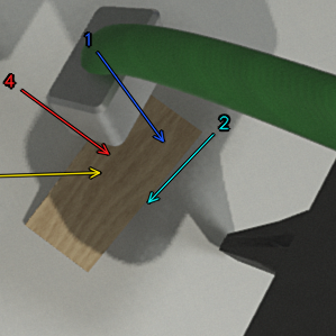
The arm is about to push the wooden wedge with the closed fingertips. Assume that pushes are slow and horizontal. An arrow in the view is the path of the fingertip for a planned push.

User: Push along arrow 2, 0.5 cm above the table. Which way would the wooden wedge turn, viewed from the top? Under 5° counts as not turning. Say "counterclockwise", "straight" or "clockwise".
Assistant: straight
